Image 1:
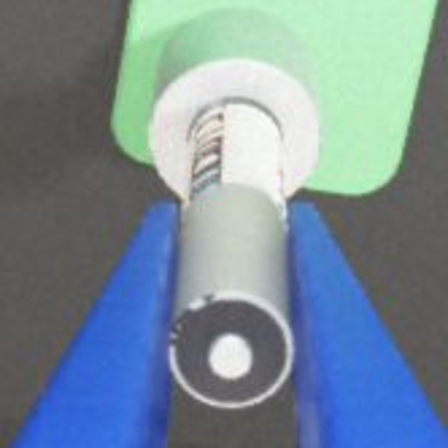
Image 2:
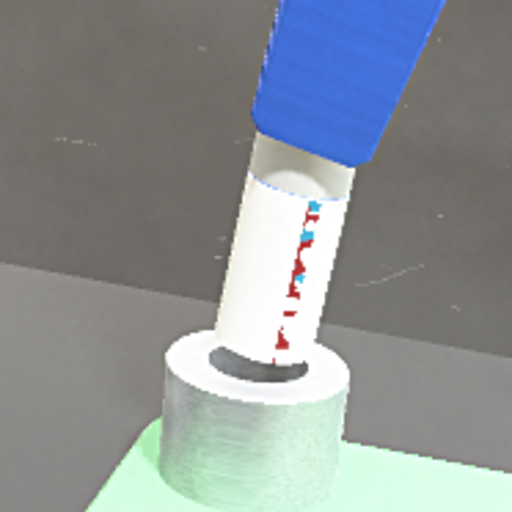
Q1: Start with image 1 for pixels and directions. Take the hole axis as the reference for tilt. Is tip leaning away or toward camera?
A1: away
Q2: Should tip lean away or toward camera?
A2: toward
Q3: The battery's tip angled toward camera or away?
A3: away
